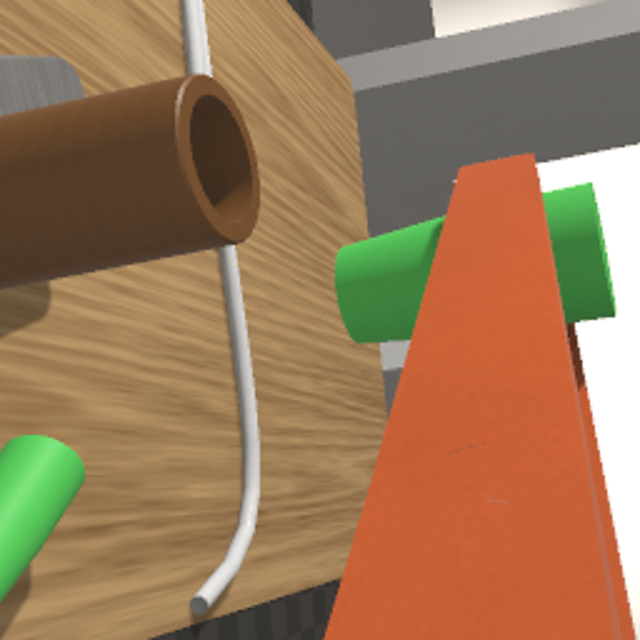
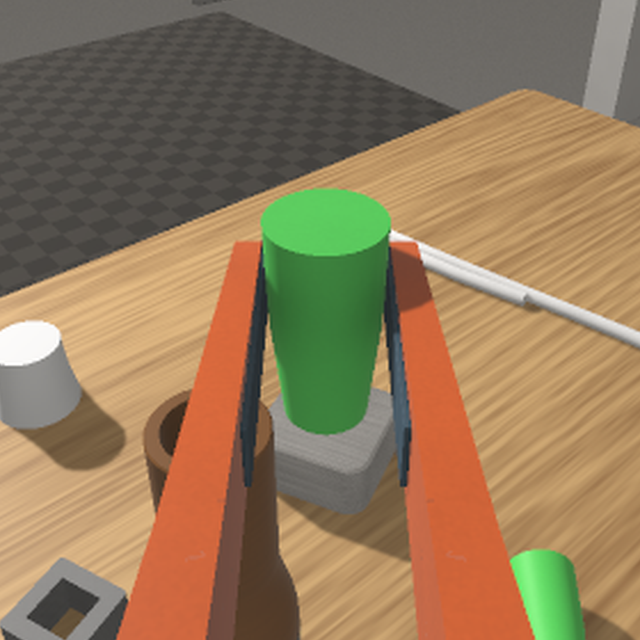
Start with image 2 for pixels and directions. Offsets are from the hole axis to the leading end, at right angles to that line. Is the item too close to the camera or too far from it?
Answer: Too close

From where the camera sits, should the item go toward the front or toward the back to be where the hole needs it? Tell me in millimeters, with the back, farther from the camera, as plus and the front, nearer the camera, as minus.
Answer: +10 mm

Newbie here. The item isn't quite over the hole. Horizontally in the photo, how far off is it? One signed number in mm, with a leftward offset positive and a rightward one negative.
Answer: -22 mm
